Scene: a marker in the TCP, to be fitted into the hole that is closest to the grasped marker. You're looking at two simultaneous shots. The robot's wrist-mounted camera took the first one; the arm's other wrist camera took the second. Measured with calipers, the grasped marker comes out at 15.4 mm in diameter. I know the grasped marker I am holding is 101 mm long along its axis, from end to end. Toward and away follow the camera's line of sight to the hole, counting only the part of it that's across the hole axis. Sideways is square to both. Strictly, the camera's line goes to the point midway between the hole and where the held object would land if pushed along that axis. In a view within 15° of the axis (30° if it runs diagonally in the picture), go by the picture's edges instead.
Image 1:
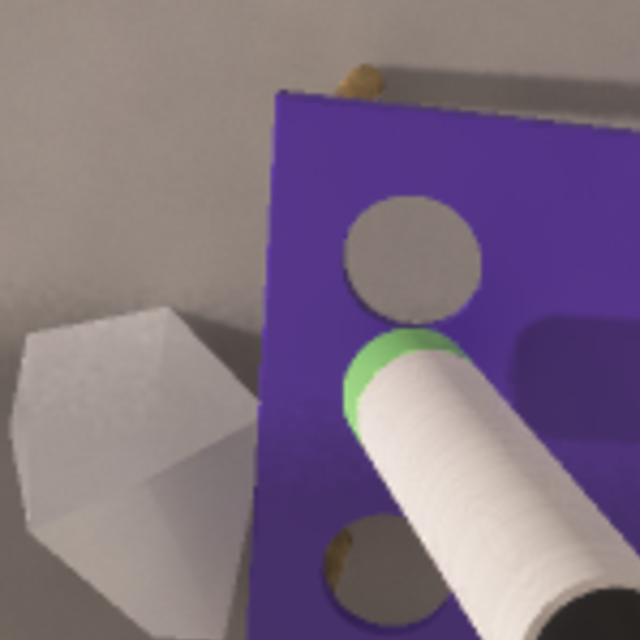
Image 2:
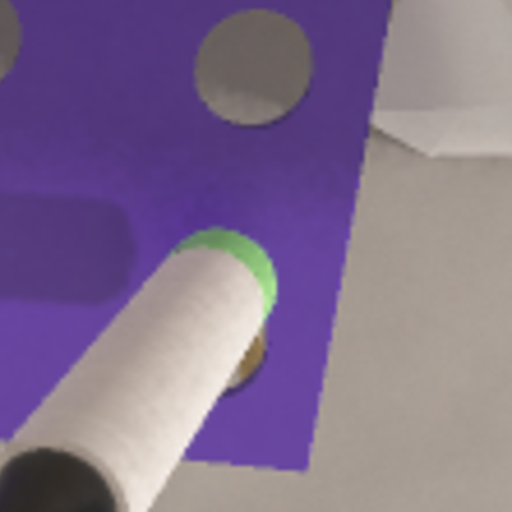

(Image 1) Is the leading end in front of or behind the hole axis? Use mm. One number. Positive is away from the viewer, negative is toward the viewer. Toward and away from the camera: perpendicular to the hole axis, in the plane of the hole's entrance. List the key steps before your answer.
Image 1: leading end at (407, 390), hole at (411, 263)
Image 2: leading end at (221, 281), hole at (211, 346)
Let g be the gap along the axis, d the offset away from image 1's camera, and s the offset to the right in image 1
s ≈ 4.5 mm
In image 1 it looks 13.7 mm out along the axis: 0.27 g + 0.96 d - 0.03 s = 13.7
In image 2 it looks -8.1 mm out along the axis: 0.35 g - 0.74 d - 0.57 s = -8.1
Solving: g = 9.2 mm, d = 11.8 mm
So: 11.8
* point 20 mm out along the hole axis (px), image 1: (393, 310)
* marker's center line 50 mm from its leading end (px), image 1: (521, 545)
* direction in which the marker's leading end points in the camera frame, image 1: [-0.31, -0.33, 0.89]
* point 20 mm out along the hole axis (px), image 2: (225, 397)
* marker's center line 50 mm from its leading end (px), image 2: (125, 412)
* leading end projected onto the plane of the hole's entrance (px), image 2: (214, 262)
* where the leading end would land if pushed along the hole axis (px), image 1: (415, 366)
